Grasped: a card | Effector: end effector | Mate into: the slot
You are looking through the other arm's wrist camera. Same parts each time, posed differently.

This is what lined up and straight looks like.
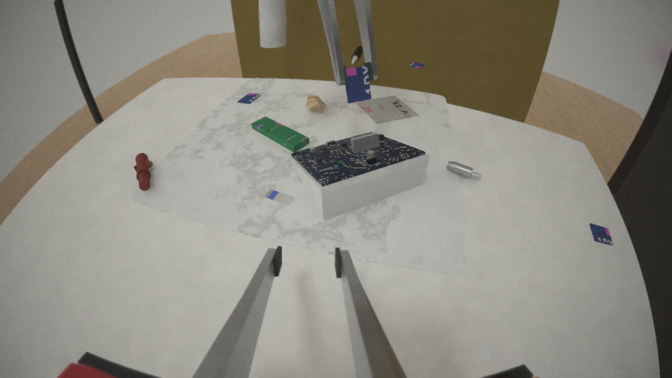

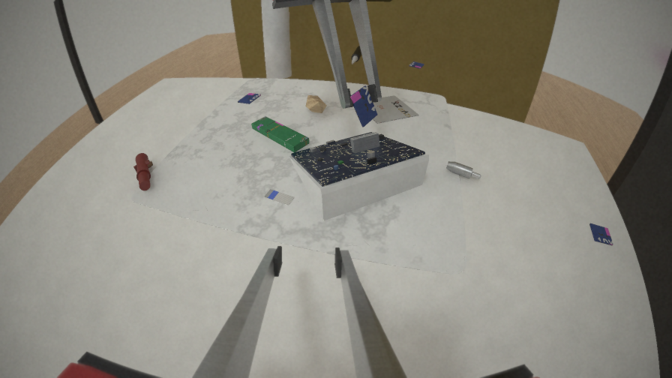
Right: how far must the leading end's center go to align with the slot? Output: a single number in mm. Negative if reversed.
-7.3
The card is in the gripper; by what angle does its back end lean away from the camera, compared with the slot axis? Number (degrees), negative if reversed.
-9
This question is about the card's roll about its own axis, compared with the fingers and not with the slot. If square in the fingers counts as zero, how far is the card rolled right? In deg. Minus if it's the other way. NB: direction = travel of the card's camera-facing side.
+22
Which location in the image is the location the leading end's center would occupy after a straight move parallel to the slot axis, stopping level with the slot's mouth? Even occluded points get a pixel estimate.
(371, 134)
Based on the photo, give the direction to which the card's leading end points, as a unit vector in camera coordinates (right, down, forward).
[0.40, 0.76, 0.51]

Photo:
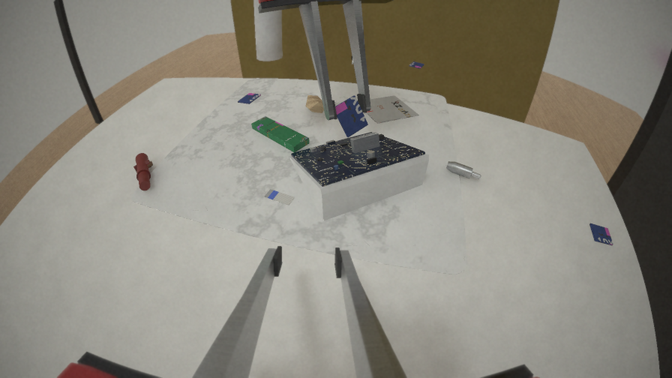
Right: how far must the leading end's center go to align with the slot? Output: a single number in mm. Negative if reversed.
+5.7
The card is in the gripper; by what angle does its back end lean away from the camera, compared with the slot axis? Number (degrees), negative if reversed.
-9
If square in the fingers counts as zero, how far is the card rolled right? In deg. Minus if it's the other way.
0
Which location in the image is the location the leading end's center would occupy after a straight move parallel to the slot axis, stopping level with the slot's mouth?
(358, 137)
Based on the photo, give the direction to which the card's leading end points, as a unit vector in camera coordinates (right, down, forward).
[0.42, 0.75, 0.51]

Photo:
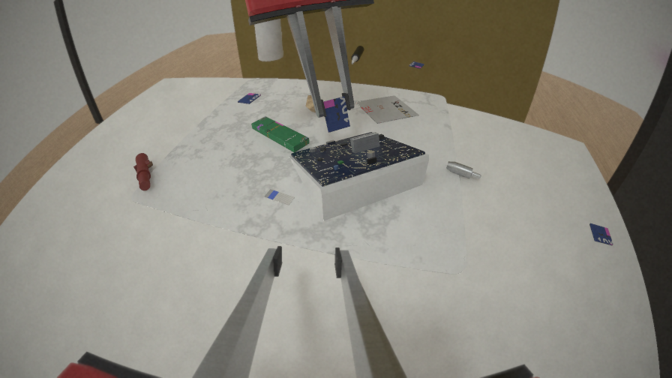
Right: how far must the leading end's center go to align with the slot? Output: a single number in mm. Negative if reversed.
+23.9
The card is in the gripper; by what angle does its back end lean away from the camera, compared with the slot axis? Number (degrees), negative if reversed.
-1
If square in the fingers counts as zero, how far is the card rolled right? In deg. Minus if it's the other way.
0
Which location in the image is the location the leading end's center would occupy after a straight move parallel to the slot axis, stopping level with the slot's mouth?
(340, 134)
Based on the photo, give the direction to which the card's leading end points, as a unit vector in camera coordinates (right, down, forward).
[0.20, 0.87, 0.44]

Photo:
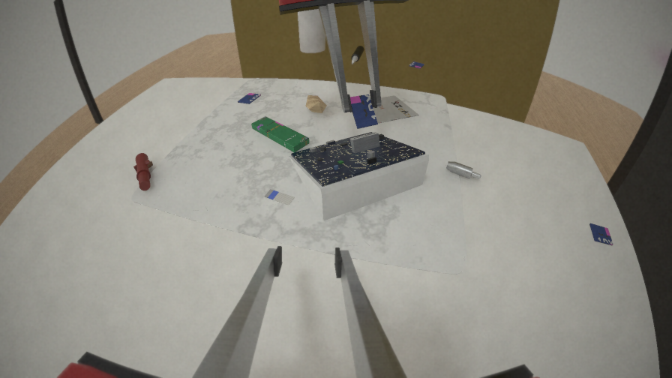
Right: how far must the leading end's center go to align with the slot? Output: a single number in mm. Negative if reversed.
-4.4
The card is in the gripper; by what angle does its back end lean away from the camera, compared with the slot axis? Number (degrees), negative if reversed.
+19
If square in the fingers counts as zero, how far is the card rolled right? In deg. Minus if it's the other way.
+19
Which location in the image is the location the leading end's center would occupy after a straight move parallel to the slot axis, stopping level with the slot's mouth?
(368, 133)
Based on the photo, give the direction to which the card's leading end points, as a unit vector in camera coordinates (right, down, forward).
[0.28, 0.96, 0.09]

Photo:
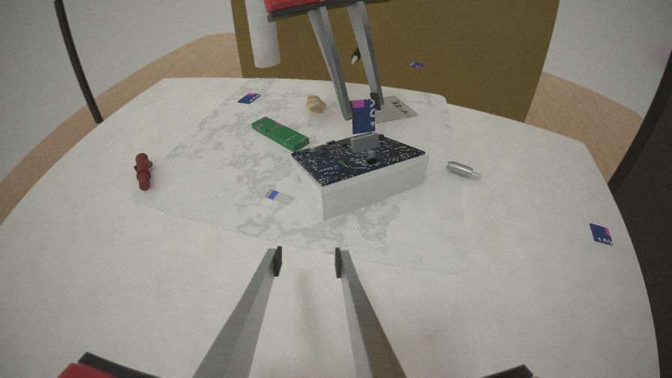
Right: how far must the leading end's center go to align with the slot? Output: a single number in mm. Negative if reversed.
0.0
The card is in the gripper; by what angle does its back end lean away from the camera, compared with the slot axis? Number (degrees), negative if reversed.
+1
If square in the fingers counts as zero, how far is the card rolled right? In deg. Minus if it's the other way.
0
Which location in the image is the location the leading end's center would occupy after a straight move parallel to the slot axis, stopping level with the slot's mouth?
(364, 135)
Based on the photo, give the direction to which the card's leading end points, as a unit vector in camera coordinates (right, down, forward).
[0.05, 0.91, 0.42]

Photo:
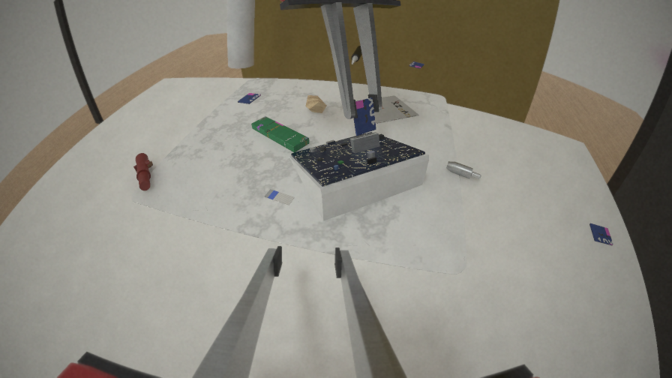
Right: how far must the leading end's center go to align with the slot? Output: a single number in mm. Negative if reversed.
-2.1
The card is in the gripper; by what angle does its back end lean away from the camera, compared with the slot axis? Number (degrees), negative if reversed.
0
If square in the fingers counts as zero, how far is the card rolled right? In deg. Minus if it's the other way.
0
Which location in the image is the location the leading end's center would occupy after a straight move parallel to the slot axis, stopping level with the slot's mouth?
(366, 135)
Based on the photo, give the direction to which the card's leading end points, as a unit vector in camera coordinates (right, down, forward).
[0.15, 0.89, 0.43]

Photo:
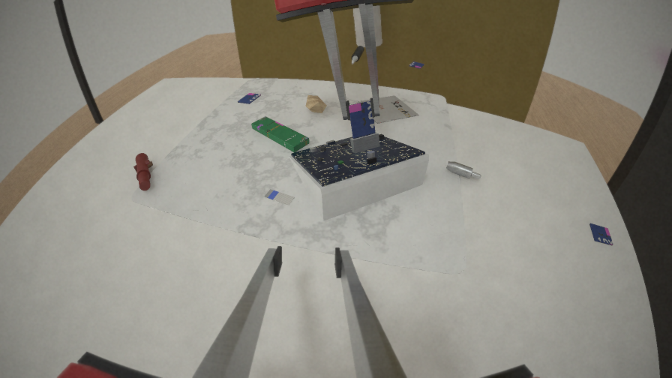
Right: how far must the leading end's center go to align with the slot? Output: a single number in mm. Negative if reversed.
+0.1
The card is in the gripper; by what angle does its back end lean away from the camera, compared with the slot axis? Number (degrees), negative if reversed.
0
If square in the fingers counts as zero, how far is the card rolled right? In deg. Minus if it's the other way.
+30
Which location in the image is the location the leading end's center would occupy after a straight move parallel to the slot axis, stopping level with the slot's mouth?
(364, 135)
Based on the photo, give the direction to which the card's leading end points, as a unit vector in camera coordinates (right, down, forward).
[0.16, 0.89, 0.43]
